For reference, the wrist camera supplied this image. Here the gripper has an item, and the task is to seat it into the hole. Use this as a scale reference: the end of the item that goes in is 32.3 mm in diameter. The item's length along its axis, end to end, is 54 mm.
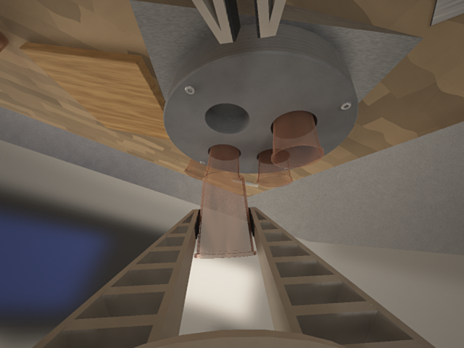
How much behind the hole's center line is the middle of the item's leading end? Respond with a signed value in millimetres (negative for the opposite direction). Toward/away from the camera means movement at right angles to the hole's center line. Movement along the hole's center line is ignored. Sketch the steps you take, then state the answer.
Leading end at [223, 179], hole at [227, 120]
Gap along the axis ≈ 54.9 mm
Pushed straight in, it lands at [227, 122]
Its miss has a component of 2.6 px away from the viewer
Scale that way ≈ 0.74 px/mm
Offset = 2.6 / 0.74 = 3.5 mm
=> 3.5
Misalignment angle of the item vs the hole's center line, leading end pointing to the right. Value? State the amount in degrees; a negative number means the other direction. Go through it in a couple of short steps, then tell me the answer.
Leading end at [223, 179]
50 mm back along its center line: [225, 249]
If it were straight, that would be at [218, 249]
The difference has a component of 6.6 px to the right
At about 1.49 px/mm, that's 6.6 / 1.49 = 4.4 mm
Its rear end leans asin(4.4 / 50) = 5° that way, so its leading end points to the left
=> -5
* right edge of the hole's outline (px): [249, 122]
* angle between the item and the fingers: 49 degrees
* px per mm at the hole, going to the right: 1.1
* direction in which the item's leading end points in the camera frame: [-0.04, -0.93, 0.37]
